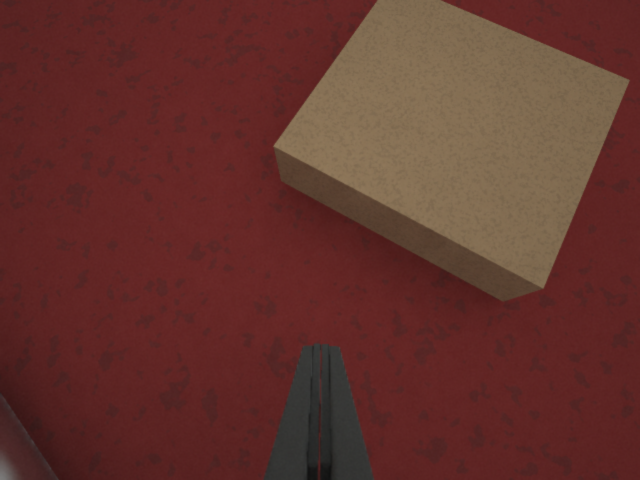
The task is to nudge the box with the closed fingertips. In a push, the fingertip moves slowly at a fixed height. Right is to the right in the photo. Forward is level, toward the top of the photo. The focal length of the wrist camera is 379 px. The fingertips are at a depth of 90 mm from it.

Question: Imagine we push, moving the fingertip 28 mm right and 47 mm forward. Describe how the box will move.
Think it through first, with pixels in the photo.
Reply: The push goes from (321, 356) to (421, 179).
In the photo, it goes mostly up.
The center of mass is at (445, 133). Projected to the push's height, it's at (449, 126).
The push's line passes through the center of mass.
Pushing up, through the center of mass, slides it with almost no turn.
Answer: It slides along with almost no turn.
